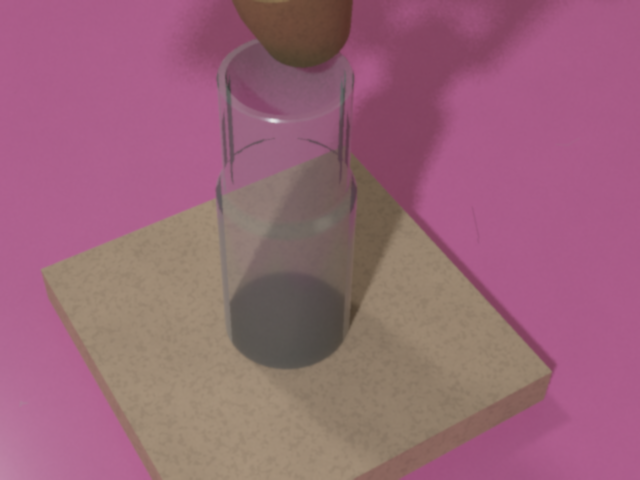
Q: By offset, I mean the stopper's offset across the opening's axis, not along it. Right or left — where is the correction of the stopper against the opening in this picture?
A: Left
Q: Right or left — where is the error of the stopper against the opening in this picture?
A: Right
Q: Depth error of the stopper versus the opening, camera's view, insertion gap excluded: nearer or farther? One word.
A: farther
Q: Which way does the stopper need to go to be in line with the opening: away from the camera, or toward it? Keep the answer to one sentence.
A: It needs to go toward the camera.
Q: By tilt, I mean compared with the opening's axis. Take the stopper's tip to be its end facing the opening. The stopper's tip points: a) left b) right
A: b
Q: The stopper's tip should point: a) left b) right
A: a
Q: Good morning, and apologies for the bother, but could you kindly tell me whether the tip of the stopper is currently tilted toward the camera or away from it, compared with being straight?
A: Away
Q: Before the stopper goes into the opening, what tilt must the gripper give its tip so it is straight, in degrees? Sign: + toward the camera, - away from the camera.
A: +19.0°
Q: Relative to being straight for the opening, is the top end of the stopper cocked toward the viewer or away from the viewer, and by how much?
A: Toward the viewer, 19.0°
